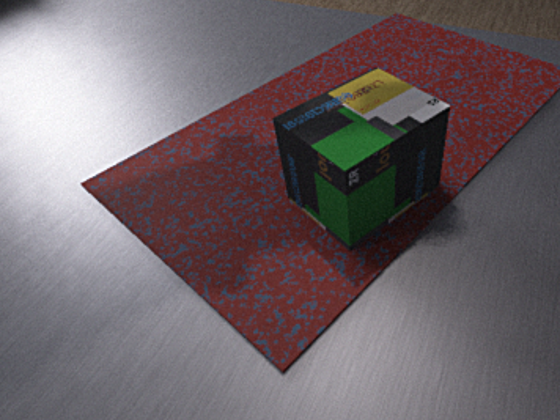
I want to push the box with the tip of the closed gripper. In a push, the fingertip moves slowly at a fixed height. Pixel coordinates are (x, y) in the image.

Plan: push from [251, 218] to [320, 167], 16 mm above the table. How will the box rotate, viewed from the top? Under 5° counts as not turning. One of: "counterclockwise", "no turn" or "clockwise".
clockwise
